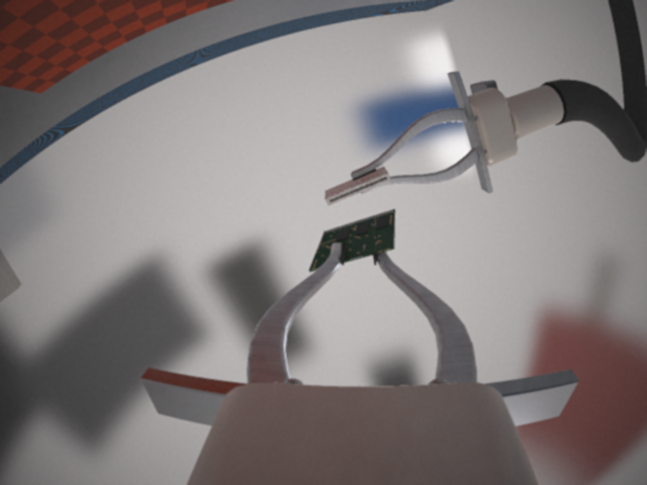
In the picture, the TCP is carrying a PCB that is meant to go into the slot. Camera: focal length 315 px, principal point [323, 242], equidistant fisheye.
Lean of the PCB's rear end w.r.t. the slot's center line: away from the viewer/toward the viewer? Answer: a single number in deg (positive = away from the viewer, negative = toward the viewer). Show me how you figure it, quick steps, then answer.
Leading end at [358, 221]
30 mm back along its center line: [353, 244]
If it were straight, that would be at [362, 241]
The difference has a component of 1.4 px away from the viewer
At about 1.42 px/mm, that's 1.4 / 1.42 = 1.0 mm
Its rear end leans asin(1.0 / 30) = 2° that way, so its leading end points toward the viewer
=> 2
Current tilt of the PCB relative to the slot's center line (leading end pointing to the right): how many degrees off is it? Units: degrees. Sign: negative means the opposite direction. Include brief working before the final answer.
Leading end at [358, 221]
30 mm back along its center line: [353, 244]
If it were straight, that would be at [362, 241]
The difference has a component of 9.8 px to the left
At about 1.62 px/mm, that's 9.8 / 1.62 = 6.0 mm
Its rear end leans asin(6.0 / 30) = 12° that way, so its leading end points to the right
=> 12
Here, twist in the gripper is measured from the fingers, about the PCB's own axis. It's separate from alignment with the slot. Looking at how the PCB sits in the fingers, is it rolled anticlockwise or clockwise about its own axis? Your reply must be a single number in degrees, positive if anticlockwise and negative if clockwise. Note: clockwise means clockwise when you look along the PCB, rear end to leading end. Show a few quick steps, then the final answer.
Across its leading end, its midline runs from [325, 231] to [394, 209]
Square in the fingers, that would run from [321, 218] to [396, 223]
So it's rolled about 23° anticlockwise
=> 23
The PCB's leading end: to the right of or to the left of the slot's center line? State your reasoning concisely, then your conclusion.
Leading end at [358, 221], slot at [357, 189]
Gap along the axis ≈ 61.4 mm
Pushed straight in, it lands at [352, 191]
Its miss has a component of 5.5 px to the left
Scale that way ≈ 1.14 px/mm
Offset = 5.5 / 1.14 = 4.8 mm
=> left
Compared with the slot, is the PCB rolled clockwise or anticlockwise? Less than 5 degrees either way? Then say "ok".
ok
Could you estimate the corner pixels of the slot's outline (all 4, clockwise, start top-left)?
[328, 200], [386, 176], [387, 179], [329, 202]
